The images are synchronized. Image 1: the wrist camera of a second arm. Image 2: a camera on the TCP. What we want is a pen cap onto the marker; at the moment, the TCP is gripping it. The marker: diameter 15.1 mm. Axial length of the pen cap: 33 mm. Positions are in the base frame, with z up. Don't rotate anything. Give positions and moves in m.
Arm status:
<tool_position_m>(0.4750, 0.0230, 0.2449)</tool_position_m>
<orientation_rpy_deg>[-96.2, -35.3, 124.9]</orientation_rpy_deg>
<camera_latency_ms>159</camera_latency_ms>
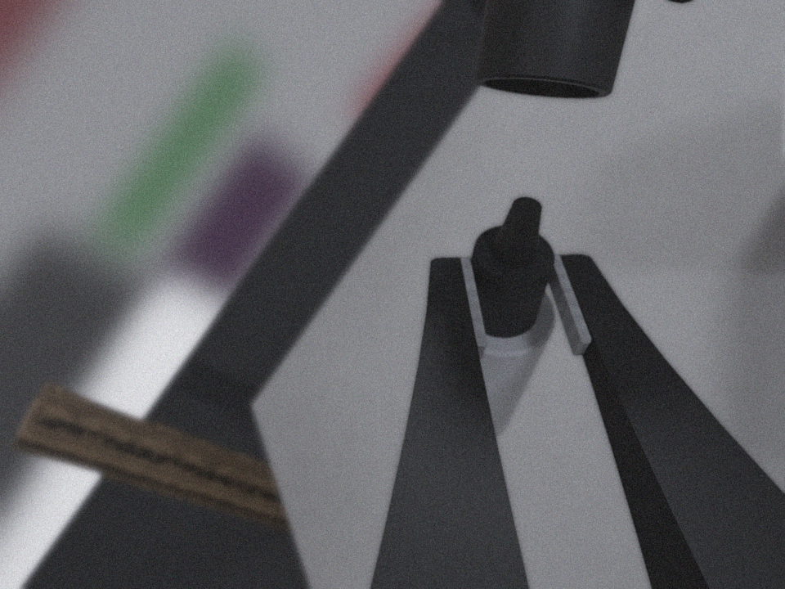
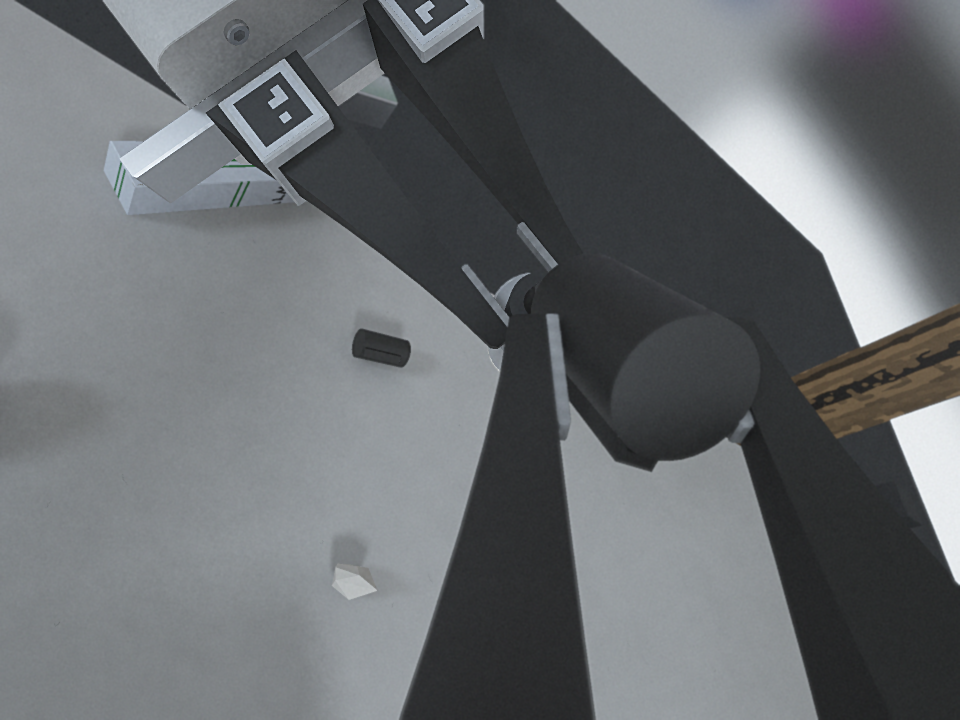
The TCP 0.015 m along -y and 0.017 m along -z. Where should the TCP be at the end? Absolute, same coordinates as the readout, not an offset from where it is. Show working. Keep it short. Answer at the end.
Now at (0.4750, 0.0230, 0.2449)
Move by (0.0000, -0.0150, -0.0170)
x: 0.4750 + 0.0000 = 0.4750
y: 0.0230 - 0.0150 = 0.0080
z: 0.2449 - 0.0170 = 0.2279
Answer: (0.4750, 0.0080, 0.2279)
